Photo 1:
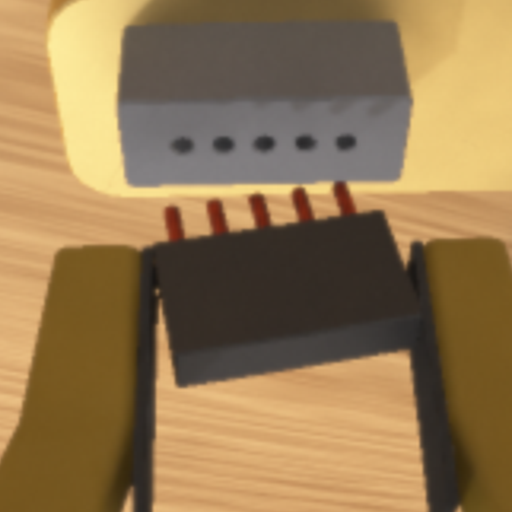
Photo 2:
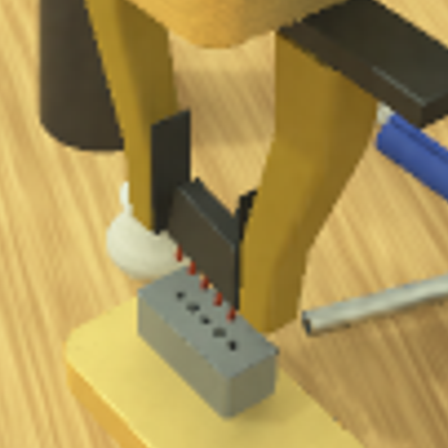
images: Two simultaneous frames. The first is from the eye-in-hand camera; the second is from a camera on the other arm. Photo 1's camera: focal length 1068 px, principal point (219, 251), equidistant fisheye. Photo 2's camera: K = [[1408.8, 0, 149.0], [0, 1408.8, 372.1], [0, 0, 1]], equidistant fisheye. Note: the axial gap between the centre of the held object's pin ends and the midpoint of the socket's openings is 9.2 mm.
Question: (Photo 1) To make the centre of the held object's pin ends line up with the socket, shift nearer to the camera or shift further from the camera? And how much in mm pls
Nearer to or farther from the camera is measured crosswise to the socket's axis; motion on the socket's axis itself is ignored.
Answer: 0.5 mm further
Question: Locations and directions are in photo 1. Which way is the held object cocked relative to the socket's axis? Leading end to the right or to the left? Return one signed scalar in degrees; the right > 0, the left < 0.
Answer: -9.8
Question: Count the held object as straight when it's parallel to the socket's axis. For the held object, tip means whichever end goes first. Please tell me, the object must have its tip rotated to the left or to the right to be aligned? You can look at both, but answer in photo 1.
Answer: To the right.
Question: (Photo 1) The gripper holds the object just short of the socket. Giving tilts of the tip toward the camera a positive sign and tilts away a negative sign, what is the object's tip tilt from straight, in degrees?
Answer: -3.9°
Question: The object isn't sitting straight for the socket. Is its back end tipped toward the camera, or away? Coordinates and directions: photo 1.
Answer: Toward
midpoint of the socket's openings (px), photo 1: (264, 144)
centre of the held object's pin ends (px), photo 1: (256, 198)
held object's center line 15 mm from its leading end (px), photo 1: (283, 294)
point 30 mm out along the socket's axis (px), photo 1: (274, 348)
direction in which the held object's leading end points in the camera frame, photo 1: [-0.17, -0.73, 0.67]
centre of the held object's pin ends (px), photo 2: (204, 287)
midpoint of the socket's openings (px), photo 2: (206, 319)
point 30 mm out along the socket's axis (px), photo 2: (208, 224)
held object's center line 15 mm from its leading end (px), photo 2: (216, 244)
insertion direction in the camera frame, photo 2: [0.01, 0.67, 0.74]
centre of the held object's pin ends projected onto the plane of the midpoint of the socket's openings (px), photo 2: (204, 315)
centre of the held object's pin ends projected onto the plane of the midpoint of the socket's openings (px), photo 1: (254, 142)
